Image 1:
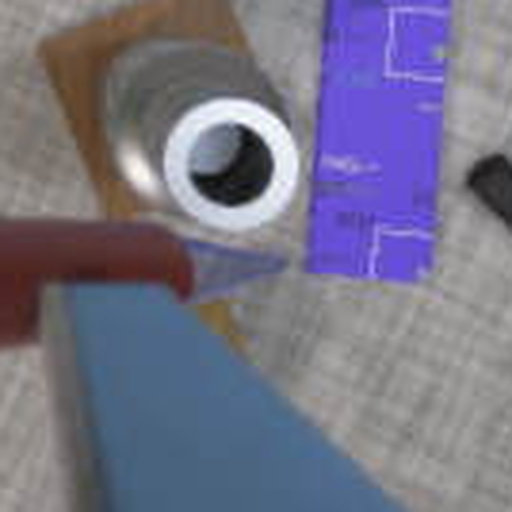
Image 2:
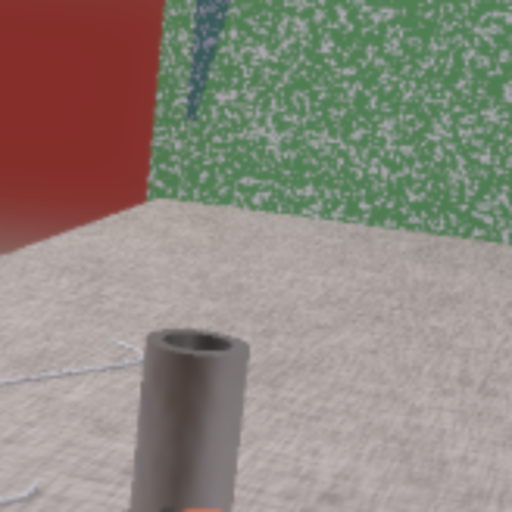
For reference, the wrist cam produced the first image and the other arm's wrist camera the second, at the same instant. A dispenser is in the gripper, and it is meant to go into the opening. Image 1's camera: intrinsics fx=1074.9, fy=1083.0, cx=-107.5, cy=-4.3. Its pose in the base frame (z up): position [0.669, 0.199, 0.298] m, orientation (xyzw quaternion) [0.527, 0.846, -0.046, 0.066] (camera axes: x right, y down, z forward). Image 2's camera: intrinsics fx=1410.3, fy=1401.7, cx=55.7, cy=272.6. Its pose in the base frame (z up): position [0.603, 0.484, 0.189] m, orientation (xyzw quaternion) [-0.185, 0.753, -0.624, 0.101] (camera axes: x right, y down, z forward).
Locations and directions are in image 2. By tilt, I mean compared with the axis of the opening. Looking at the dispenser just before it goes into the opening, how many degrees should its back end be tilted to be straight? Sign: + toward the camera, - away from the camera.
+31°
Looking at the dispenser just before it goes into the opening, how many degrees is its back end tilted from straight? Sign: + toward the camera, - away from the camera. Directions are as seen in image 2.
-31°
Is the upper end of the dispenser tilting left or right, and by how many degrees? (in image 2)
Right, 5 degrees
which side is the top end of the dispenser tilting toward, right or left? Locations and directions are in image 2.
right
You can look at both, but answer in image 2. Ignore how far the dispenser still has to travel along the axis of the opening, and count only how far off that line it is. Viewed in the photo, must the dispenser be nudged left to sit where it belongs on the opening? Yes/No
No
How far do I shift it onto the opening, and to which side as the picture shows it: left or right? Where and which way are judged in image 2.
6 mm to the right
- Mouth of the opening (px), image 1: (230, 164)
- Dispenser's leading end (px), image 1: (281, 265)
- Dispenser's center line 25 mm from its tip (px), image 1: (192, 270)
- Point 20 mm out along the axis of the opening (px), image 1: (252, 185)
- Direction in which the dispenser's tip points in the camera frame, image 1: [0.63, 0.17, 0.76]
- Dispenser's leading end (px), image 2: (190, 119)
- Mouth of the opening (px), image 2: (197, 341)
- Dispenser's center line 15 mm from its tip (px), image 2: (203, 49)
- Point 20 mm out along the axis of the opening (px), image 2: (208, 240)
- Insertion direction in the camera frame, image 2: [-0.08, 0.98, 0.20]
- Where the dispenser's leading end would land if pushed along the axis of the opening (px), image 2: (168, 339)
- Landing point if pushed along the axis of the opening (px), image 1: (227, 200)
